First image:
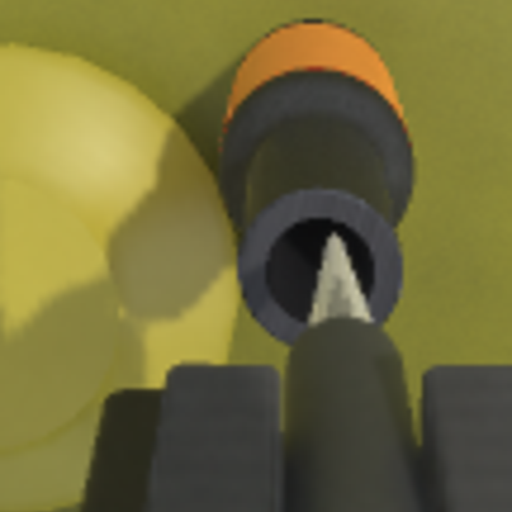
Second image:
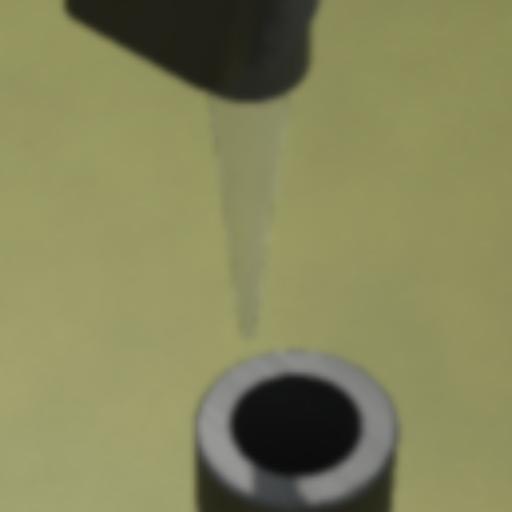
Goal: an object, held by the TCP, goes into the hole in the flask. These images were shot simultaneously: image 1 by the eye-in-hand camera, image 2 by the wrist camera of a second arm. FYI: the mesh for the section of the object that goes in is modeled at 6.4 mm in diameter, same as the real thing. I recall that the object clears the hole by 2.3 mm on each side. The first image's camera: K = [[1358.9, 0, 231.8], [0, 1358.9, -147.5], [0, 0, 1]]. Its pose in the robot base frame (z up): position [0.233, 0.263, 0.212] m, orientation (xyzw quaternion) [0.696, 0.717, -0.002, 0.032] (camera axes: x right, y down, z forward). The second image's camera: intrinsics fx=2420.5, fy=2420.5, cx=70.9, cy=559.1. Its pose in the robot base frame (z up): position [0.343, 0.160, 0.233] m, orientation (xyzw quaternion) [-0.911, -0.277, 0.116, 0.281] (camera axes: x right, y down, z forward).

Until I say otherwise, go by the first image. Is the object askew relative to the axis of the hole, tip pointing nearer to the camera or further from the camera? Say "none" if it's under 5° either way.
none
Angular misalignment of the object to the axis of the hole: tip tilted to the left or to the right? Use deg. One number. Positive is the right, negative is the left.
0
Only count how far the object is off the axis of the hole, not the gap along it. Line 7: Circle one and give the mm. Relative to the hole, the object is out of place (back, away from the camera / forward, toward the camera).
Forward, toward the camera, 5.3 mm
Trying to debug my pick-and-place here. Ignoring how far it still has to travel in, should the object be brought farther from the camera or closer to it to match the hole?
Farther
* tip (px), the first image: (334, 242)
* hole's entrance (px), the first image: (320, 271)
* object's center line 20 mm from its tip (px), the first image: (340, 324)
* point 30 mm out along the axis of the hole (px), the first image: (325, 406)
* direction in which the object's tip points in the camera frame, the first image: [0.05, -0.04, 1.00]
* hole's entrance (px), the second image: (296, 424)
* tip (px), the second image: (247, 333)
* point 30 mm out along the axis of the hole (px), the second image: (304, 163)
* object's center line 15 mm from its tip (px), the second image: (248, 203)
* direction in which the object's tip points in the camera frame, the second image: [0.06, 0.58, 0.81]
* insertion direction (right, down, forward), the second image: [0.06, 0.58, 0.81]
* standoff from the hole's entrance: 7.0 mm
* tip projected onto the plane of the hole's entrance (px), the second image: (247, 389)
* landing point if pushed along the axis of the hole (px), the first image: (332, 219)
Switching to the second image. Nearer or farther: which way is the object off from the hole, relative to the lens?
Farther
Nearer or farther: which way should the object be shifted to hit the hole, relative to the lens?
Nearer
